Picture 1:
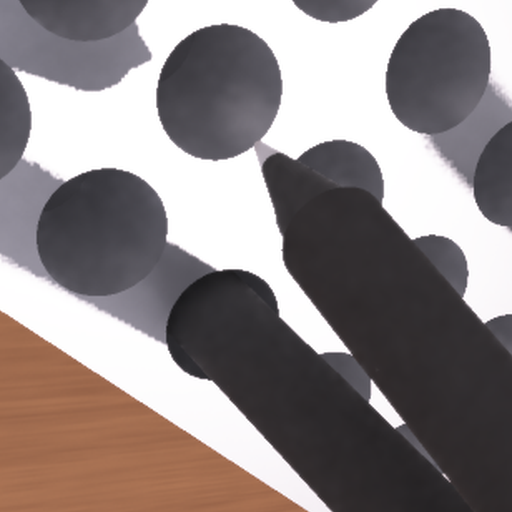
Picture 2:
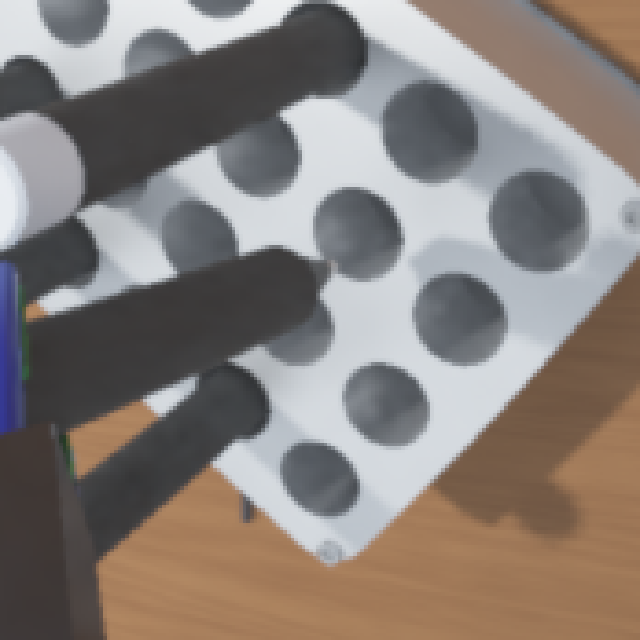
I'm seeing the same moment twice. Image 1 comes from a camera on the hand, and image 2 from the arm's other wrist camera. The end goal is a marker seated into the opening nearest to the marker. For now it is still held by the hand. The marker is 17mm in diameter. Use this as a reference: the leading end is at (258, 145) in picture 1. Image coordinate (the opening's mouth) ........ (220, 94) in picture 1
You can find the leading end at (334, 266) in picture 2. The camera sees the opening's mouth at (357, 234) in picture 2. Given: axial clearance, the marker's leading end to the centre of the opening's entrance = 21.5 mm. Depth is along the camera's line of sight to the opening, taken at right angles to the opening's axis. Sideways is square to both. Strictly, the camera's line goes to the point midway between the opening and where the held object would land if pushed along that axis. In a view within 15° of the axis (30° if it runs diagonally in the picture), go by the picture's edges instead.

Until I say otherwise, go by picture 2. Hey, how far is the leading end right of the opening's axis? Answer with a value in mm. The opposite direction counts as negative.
3.8

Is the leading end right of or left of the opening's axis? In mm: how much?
right, 3.8 mm

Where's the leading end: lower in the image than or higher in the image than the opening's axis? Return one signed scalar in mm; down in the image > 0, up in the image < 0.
-1.0

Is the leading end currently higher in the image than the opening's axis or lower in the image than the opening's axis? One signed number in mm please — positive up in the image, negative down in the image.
1.0

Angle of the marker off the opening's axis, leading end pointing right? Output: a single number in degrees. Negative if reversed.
2

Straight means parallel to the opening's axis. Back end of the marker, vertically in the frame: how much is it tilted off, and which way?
9°, up
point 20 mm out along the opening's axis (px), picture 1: (276, 139)
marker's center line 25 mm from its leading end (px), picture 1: (333, 237)
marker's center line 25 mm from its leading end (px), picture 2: (278, 288)
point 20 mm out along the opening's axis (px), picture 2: (320, 264)
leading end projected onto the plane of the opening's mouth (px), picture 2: (373, 234)
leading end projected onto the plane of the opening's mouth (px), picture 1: (198, 95)

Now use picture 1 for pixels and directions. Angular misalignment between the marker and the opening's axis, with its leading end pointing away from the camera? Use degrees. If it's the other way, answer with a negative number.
-6

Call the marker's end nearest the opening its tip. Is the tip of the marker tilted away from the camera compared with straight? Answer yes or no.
no
